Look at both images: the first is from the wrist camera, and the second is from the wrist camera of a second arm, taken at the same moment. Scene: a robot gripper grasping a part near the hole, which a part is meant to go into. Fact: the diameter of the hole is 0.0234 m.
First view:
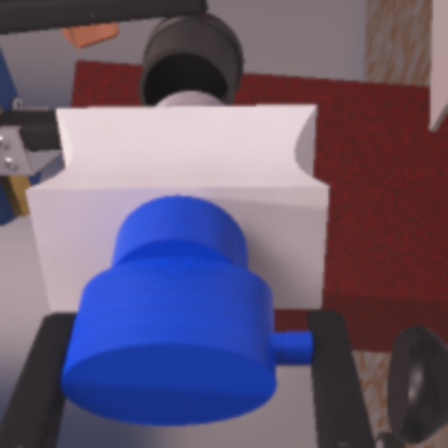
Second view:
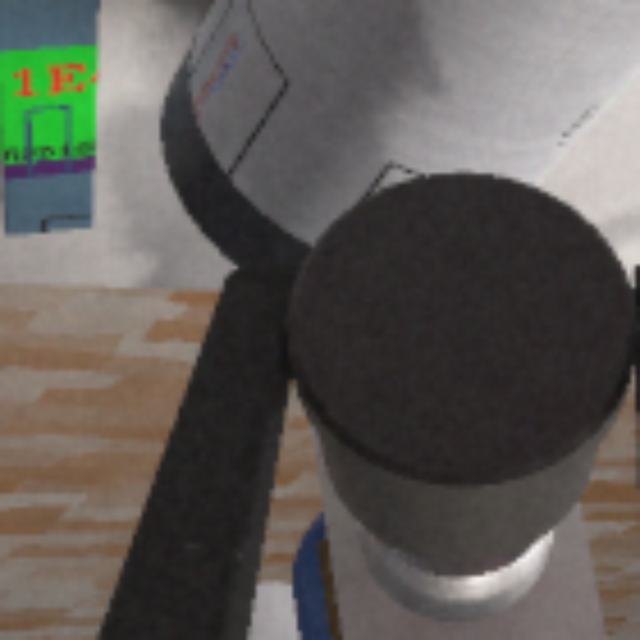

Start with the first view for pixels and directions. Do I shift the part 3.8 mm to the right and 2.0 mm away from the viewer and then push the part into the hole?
Not yet. That move goes the wrong way. Tilt the part's back end 3° to the left, pivoting on its tip. Shift the part 3.8 mm to the left and 2.0 mm away from the viewer. Then slide it straight in.
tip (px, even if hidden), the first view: x=192, y=132
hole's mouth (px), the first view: x=186, y=94
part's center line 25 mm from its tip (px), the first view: x=187, y=184
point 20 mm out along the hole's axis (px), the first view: x=178, y=128
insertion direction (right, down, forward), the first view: [0.06, -0.65, 0.76]
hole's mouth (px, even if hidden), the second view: x=460, y=431
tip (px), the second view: x=459, y=481
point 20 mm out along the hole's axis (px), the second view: x=457, y=505
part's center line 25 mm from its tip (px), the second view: x=454, y=546
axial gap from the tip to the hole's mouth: 24.0 mm
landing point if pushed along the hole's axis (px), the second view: x=462, y=390
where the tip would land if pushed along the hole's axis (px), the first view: x=201, y=91
